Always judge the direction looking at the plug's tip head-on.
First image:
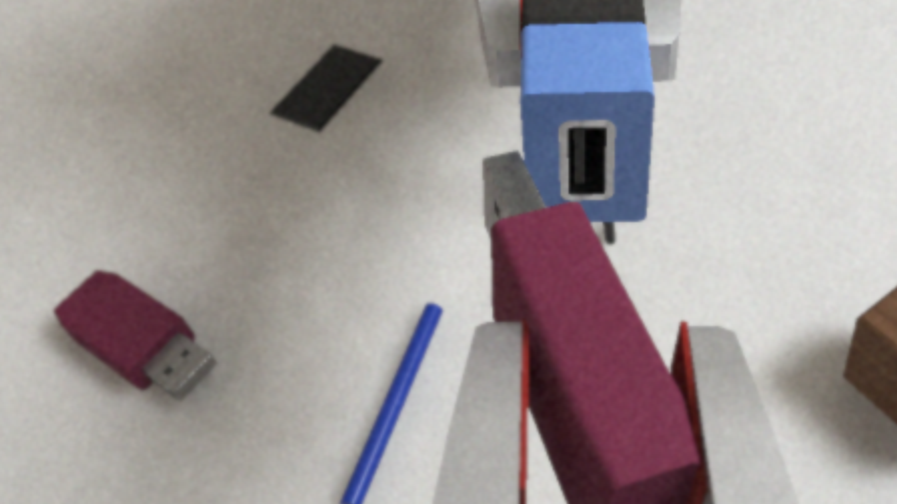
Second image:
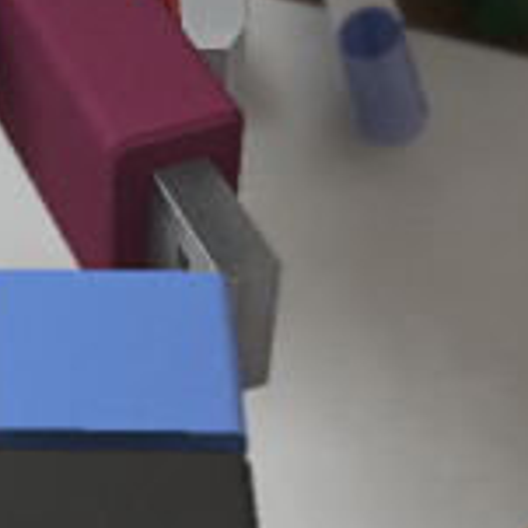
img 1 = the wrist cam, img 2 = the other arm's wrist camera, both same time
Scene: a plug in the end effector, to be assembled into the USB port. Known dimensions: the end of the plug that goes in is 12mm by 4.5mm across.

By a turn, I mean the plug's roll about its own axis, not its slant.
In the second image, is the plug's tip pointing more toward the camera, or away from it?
toward
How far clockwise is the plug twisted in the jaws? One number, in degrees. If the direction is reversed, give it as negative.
0.3
